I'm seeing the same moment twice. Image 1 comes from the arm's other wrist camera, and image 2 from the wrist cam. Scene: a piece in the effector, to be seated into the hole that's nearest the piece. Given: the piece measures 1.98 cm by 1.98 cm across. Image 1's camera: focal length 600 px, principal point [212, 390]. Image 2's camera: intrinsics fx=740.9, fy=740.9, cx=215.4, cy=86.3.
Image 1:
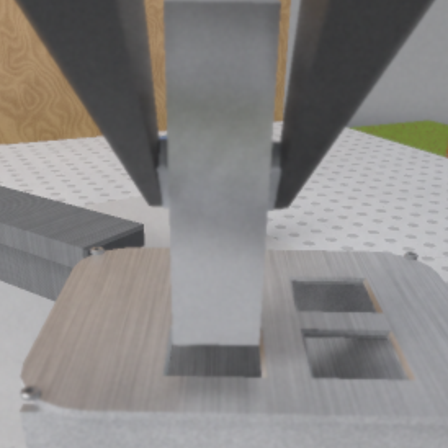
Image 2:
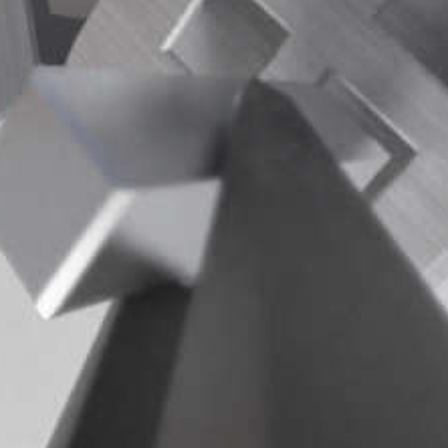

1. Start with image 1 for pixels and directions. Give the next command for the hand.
It's lined up and straight, so guide it straight in.
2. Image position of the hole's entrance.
[215, 350]
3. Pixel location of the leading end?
[216, 328]
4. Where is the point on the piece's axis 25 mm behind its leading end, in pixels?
[218, 228]
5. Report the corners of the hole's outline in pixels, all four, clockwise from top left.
[173, 328], [258, 329], [262, 375], [167, 373]
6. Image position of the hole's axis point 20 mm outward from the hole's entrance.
[216, 276]
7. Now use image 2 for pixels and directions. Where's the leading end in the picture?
[321, 157]
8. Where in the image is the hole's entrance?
[334, 153]
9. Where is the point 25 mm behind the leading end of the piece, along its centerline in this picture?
[248, 166]
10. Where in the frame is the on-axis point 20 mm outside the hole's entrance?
[281, 159]
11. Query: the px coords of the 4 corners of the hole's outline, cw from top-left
[329, 70], [414, 150], [339, 236], [263, 155]
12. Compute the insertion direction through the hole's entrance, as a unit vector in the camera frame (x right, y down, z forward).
[0.58, 0.02, 0.82]
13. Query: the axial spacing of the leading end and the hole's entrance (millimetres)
6.7 mm
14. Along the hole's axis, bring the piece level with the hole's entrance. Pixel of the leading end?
[337, 156]
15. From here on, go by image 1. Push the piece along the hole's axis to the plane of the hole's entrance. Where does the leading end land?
[215, 352]
